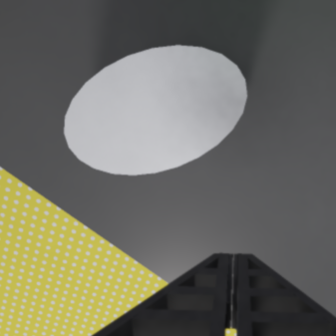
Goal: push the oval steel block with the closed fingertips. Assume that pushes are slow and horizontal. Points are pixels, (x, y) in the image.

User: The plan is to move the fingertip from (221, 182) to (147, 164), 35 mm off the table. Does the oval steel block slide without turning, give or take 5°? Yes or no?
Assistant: No

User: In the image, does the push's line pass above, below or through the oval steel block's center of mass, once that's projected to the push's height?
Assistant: Below it
